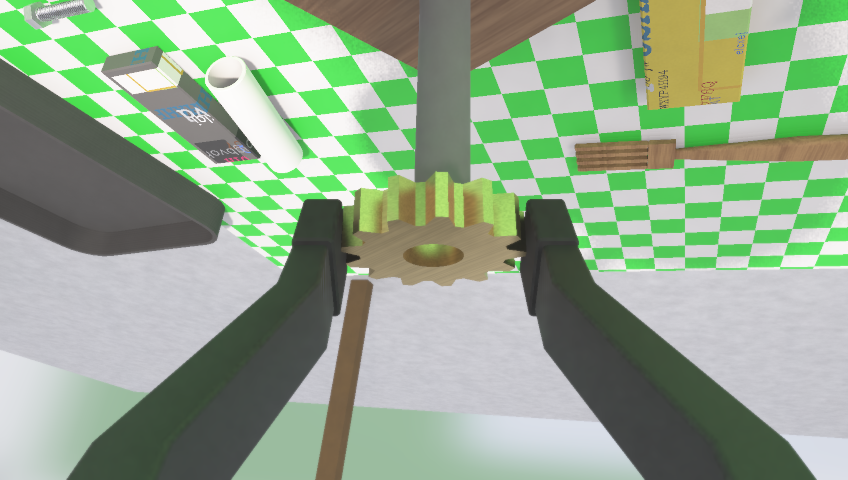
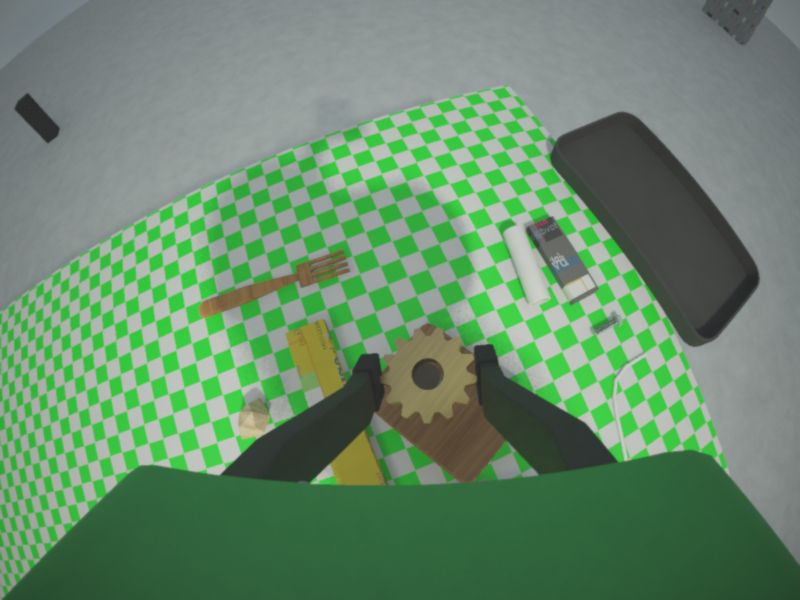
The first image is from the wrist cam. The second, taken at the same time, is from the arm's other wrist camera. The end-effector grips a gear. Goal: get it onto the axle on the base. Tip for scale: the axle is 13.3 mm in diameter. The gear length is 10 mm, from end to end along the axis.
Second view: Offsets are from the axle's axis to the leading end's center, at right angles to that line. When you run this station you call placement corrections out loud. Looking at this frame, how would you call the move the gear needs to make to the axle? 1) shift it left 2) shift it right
1

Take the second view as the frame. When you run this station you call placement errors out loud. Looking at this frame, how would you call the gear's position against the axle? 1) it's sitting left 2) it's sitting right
2

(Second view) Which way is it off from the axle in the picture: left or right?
Right

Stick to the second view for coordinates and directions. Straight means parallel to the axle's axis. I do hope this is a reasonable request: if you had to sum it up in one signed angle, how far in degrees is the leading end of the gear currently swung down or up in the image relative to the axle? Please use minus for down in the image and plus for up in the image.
+5°

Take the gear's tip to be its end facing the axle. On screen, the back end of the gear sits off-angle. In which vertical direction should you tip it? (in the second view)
Up

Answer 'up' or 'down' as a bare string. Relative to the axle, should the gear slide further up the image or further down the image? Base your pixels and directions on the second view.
up
